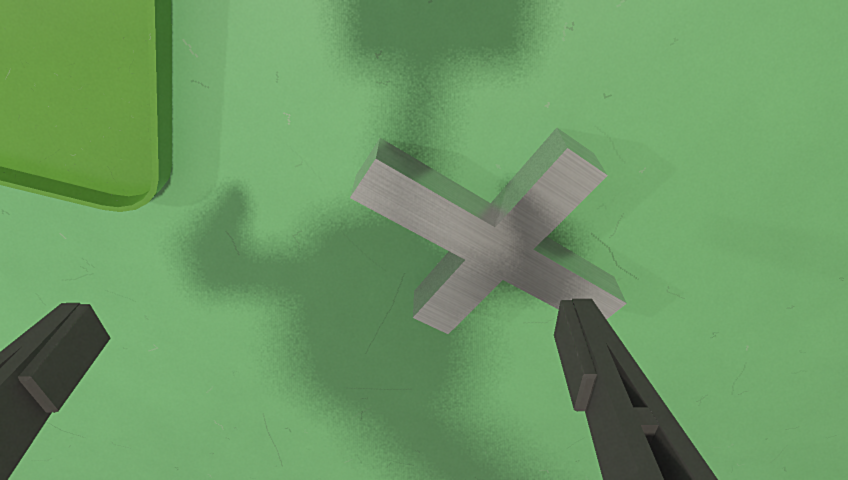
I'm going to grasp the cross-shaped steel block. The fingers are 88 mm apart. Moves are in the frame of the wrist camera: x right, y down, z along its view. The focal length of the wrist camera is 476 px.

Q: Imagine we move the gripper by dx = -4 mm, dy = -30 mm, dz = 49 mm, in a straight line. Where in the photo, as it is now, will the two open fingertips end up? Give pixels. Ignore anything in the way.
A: [201, 192] and [497, 187]

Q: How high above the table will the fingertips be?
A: 31 mm

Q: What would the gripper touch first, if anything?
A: Nothing
